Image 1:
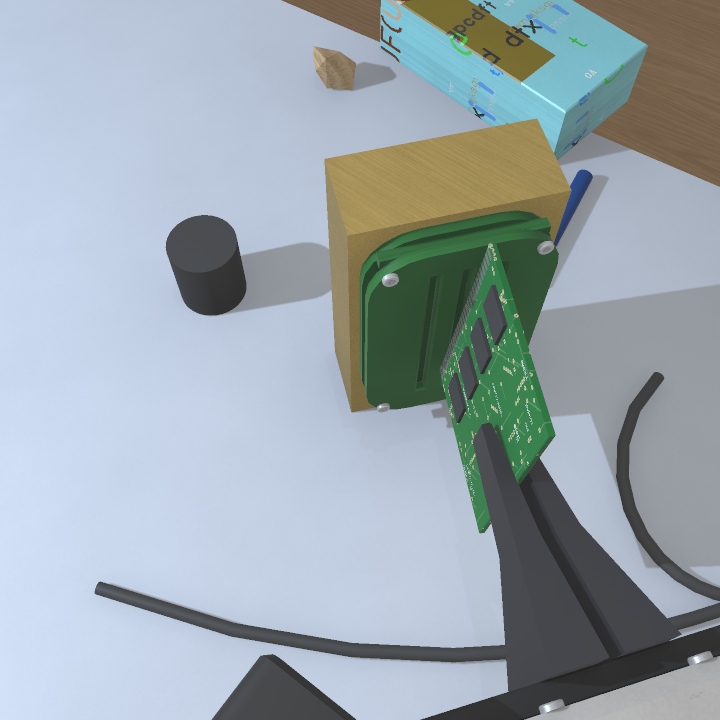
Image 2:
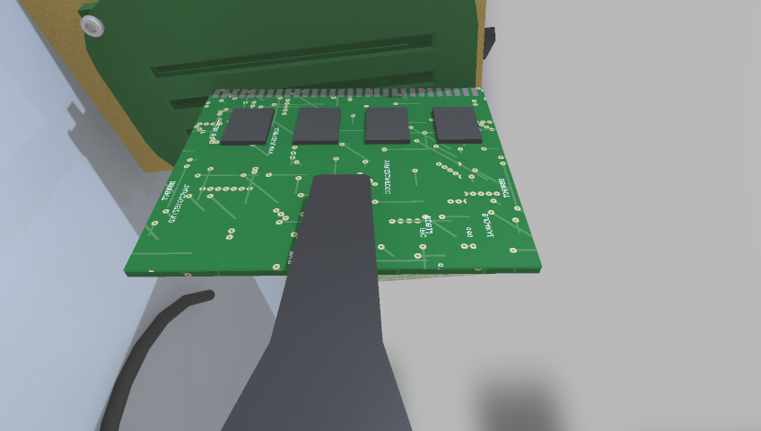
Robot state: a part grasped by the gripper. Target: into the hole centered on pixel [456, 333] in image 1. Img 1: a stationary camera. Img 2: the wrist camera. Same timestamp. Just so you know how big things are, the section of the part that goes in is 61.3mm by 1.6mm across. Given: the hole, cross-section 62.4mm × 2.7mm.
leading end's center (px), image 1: (464, 312)
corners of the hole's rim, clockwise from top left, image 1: (464, 271), (474, 269), (450, 382), (442, 384)
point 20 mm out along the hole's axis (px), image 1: (478, 394)
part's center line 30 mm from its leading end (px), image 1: (490, 410)
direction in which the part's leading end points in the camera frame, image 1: [-0.16, -0.86, 0.49]
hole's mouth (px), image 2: (298, 92)
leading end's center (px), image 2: (347, 90)
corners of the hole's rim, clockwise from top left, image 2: (167, 101), (433, 72), (433, 83), (173, 111)
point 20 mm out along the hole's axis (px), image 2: (287, 150)
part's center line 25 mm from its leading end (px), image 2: (342, 158)
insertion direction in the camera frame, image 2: [0.00, -0.76, 0.64]
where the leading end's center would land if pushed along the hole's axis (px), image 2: (348, 89)
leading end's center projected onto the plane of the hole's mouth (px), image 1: (463, 311)
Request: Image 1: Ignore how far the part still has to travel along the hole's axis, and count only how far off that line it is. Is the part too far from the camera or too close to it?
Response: Too close to the camera, by 10.9 mm.
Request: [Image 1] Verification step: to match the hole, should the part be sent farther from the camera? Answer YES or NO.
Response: YES
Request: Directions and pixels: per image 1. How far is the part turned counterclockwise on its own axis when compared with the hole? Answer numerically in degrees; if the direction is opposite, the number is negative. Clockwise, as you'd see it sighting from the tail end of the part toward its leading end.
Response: -7
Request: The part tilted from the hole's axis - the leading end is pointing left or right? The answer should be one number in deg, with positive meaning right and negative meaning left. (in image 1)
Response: 4
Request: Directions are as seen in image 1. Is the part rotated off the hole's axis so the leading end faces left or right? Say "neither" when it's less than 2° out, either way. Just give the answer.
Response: right
